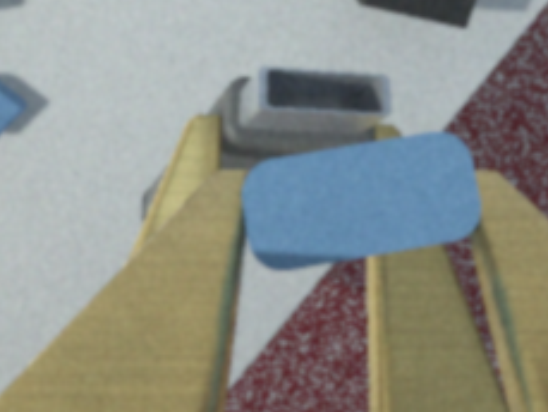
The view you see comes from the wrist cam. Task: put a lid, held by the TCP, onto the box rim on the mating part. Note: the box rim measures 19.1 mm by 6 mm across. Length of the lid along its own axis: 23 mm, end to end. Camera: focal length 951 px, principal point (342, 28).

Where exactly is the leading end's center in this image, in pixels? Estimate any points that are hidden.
(353, 211)

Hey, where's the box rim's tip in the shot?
(325, 91)

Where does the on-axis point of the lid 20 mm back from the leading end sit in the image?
(360, 201)

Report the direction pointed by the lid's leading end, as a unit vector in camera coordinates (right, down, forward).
[-0.02, 0.24, 0.97]

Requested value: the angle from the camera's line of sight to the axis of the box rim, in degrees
24 deg

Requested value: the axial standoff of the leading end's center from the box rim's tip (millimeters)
4 mm

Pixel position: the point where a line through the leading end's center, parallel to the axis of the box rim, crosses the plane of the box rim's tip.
(344, 216)

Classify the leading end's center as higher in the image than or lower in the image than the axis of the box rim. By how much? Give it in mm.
lower, 17 mm

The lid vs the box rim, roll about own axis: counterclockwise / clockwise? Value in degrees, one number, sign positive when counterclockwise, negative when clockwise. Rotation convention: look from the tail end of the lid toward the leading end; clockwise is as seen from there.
9

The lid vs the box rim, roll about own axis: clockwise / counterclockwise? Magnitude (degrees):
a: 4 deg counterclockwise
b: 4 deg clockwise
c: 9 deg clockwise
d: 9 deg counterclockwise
d

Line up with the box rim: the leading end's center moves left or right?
left

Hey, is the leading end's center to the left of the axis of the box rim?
no

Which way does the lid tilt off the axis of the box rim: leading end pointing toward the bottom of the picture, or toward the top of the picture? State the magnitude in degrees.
up, 6 deg

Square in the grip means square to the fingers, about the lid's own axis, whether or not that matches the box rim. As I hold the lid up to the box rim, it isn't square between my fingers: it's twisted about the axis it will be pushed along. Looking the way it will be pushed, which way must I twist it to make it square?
Clockwise

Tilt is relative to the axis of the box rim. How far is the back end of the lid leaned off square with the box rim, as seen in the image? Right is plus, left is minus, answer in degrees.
-17°
